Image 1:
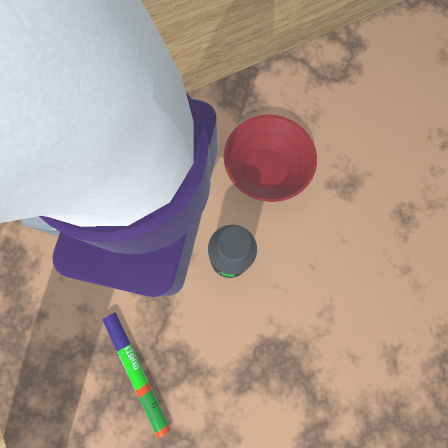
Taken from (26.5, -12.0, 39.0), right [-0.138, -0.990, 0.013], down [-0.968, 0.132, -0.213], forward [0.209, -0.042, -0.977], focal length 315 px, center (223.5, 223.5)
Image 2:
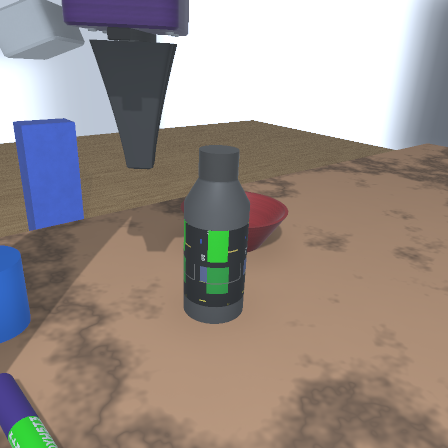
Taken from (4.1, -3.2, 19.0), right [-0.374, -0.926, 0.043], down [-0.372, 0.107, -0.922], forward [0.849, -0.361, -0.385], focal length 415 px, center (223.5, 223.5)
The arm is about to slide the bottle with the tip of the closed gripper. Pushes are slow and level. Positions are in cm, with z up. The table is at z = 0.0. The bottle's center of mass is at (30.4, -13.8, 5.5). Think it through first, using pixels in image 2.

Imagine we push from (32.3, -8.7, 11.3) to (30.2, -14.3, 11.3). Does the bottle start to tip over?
Center of mass: (215, 244)
Path: (140, 166) to (226, 170)
The push is 11.3 cm up, and the edge of the base is 2.4 cm past the center of mass.
Tipping takes table friction over about 0.2, and most tables have more.
Answer: Yes
